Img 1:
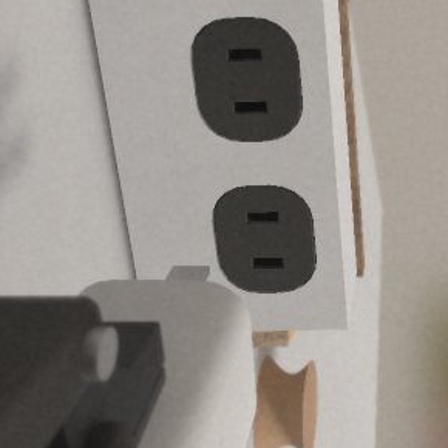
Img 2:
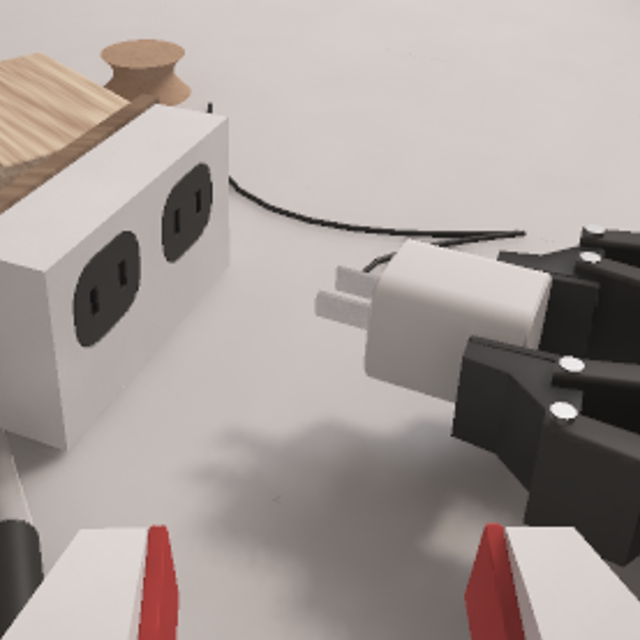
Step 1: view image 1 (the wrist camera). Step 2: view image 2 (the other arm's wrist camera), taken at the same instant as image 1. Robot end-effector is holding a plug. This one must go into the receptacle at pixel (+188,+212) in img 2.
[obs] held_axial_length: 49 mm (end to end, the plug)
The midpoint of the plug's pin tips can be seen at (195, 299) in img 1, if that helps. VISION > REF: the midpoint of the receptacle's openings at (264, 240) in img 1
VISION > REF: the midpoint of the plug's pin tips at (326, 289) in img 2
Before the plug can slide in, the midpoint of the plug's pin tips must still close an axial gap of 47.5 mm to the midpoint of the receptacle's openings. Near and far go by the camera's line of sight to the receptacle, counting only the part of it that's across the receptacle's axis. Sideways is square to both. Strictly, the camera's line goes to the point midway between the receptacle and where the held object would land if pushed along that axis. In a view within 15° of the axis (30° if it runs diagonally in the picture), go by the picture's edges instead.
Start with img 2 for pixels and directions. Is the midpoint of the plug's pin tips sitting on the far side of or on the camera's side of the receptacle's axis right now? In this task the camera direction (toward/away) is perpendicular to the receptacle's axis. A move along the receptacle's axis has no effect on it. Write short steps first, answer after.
Img 2: leading end at (326, 289), receptacle at (188, 212)
Img 1: leading end at (195, 299), receptacle at (264, 240)
Let g be the gap along the axis, d the offset away from img 2's camera, and s the offset downward in img 2
s ≈ 11.3 mm
In img 2 it looks 36.6 mm out along the axis: 0.91 g + 0.42 d - 0.01 s = 36.6
In img 1 it looks 13.0 mm out along the axis: 0.58 g + 0.8 d - 0.16 s = 13.0
Solving: g = 47.8 mm, d = -16.1 mm
Final answer: Camera's side

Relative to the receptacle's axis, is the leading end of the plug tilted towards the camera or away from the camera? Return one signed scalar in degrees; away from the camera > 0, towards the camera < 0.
2

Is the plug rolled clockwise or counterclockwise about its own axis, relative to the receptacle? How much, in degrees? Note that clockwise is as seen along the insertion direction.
Clockwise, 2°
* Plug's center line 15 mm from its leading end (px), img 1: (167, 357)
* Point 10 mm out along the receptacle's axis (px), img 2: (220, 219)
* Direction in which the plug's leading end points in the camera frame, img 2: [-0.90, -0.23, 0.38]
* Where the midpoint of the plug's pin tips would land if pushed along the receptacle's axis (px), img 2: (154, 247)
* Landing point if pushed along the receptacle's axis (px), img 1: (253, 169)

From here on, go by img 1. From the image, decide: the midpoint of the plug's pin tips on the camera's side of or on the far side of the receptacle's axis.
Camera's side

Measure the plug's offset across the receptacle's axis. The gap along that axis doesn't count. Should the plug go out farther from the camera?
Yes
